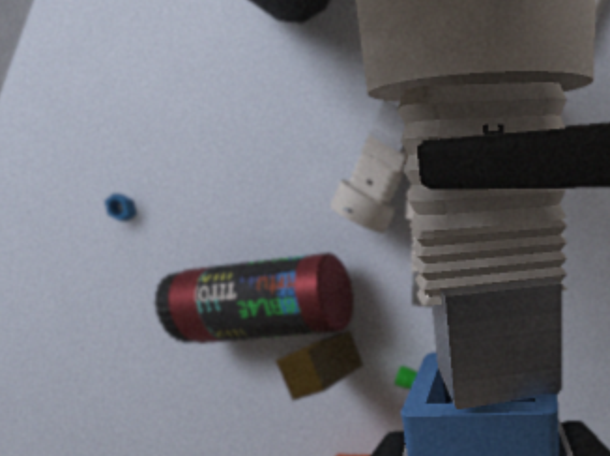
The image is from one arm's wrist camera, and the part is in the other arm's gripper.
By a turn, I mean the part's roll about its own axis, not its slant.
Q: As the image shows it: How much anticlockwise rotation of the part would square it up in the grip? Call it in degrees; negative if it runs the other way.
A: -17
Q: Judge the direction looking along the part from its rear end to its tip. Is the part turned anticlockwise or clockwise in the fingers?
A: anticlockwise
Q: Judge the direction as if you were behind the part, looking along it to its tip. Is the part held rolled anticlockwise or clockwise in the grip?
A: anticlockwise
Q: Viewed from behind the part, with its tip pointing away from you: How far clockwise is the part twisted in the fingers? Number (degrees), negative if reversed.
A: -17
